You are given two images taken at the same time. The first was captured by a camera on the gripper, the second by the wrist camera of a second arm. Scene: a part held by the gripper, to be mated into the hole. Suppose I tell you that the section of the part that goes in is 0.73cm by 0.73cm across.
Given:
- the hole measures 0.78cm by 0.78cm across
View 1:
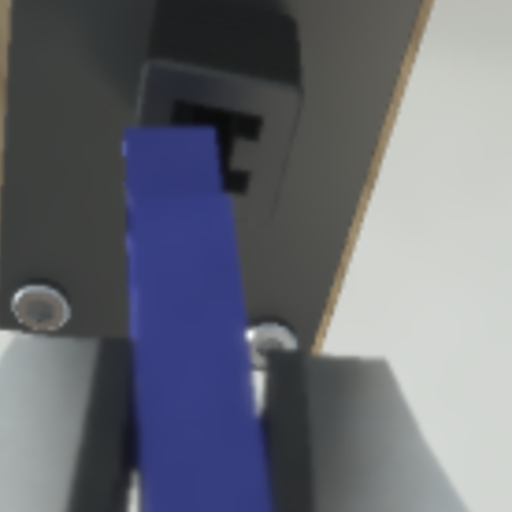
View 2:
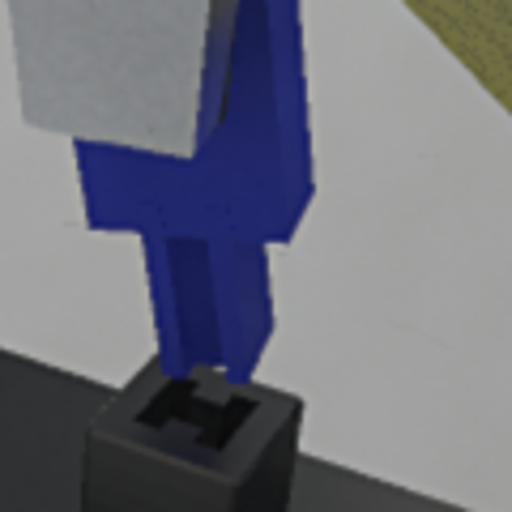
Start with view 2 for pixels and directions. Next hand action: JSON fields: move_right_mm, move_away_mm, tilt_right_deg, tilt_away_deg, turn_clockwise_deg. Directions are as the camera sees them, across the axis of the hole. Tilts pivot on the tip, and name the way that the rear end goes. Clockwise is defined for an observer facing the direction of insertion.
{"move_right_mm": -1.2, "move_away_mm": -3.3, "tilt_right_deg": 11, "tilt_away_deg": 4, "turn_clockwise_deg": 7}

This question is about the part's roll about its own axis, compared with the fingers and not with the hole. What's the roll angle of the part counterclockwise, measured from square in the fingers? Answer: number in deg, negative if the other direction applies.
-1
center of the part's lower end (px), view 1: [168, 162]
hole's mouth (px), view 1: [211, 149]
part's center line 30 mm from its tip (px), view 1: [190, 449]
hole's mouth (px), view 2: [197, 411]
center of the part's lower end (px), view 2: [219, 354]
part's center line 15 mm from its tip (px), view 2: [199, 196]
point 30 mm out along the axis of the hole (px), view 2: [237, 67]
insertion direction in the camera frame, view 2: [-0.01, 0.79, 0.61]
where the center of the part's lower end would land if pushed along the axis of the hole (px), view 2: [214, 389]
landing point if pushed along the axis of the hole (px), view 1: [170, 142]
